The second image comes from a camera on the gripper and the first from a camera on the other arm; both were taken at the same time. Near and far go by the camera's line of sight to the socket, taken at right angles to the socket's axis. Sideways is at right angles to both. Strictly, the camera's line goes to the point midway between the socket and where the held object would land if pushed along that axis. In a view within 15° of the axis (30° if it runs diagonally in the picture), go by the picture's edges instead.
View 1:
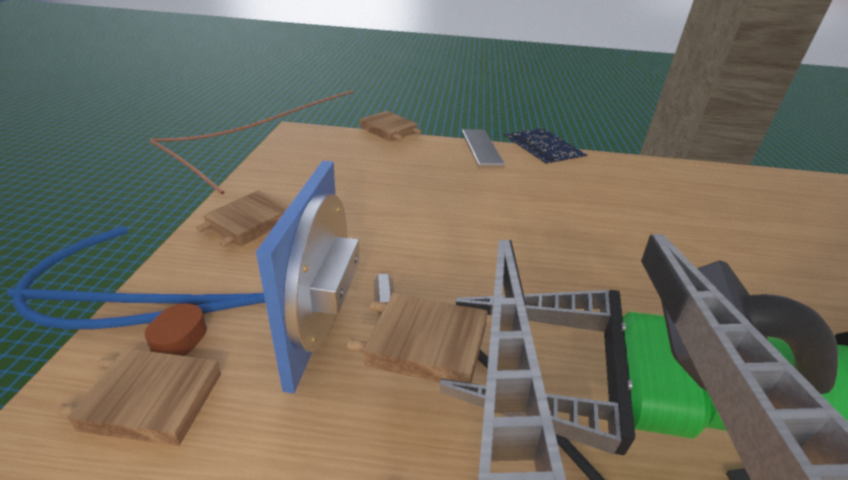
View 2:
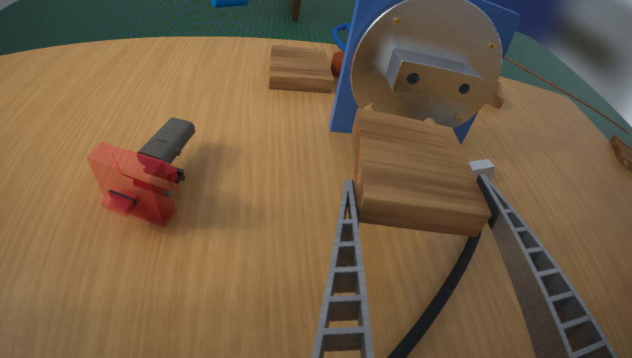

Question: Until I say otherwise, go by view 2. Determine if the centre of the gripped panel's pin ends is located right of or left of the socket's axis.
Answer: Left

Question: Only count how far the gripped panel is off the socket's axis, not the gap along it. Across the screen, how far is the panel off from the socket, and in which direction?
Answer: 27.9 mm to the left

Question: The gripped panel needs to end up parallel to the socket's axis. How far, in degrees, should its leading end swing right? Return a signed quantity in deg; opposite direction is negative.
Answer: -3

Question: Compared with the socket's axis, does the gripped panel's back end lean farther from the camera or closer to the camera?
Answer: Closer

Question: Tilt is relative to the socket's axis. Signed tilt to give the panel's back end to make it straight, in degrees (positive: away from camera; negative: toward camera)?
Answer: +9°

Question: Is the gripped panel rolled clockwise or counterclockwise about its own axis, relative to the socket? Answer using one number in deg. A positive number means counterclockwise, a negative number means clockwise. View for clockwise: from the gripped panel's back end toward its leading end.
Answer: 0

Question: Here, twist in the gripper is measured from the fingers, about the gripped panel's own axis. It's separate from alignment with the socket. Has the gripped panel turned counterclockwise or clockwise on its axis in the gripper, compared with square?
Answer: Clockwise

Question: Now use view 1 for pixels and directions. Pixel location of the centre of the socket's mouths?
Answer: (349, 275)

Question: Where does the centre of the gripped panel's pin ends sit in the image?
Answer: (360, 323)

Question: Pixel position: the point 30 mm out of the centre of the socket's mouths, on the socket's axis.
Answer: (396, 281)

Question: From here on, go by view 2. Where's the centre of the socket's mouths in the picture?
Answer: (439, 83)

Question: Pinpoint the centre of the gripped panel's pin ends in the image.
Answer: (399, 116)

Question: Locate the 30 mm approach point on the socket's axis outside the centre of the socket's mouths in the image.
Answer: (461, 115)

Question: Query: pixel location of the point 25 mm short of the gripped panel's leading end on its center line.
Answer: (407, 143)

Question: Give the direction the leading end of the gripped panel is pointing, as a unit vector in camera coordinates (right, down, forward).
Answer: [0.07, -0.65, 0.75]

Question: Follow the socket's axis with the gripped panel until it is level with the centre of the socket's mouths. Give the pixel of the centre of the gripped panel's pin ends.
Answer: (393, 102)

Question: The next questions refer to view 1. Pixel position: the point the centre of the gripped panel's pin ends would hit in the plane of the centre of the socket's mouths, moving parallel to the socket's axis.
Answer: (339, 320)

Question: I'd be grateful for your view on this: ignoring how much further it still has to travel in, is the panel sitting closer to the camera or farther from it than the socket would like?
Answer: closer

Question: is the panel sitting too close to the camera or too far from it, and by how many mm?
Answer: too close to the camera, 5.1 mm

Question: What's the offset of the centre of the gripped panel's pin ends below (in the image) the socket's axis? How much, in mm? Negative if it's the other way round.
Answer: 27.8
